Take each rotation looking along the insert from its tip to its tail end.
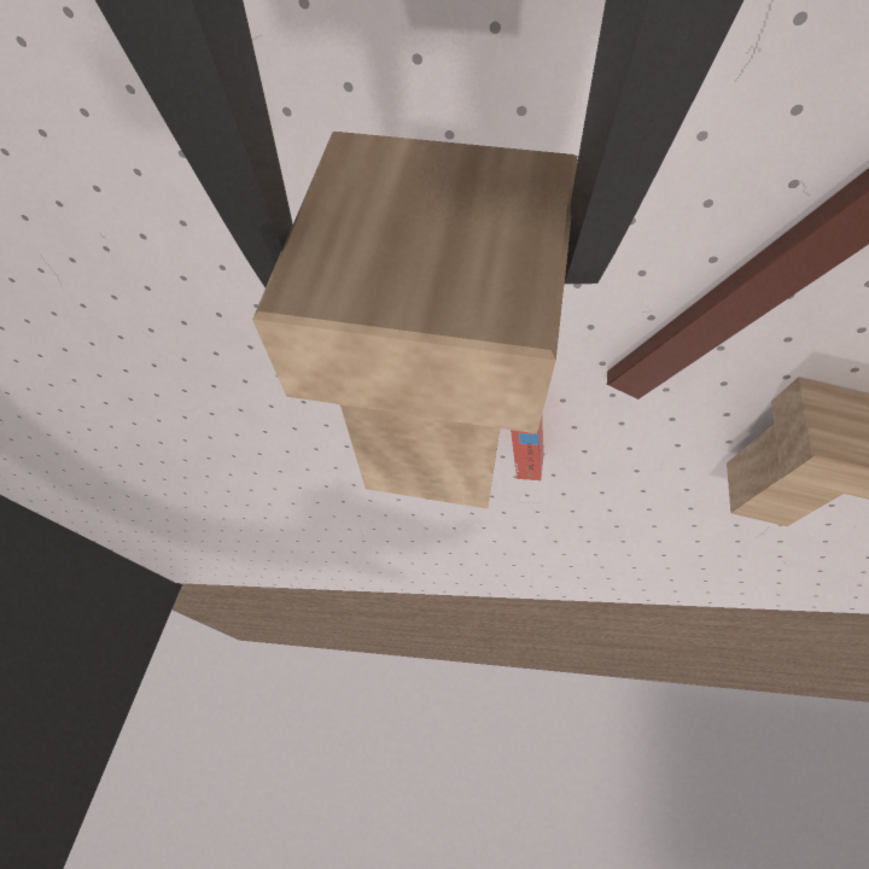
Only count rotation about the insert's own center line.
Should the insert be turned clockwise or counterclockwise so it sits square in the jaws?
Clockwise
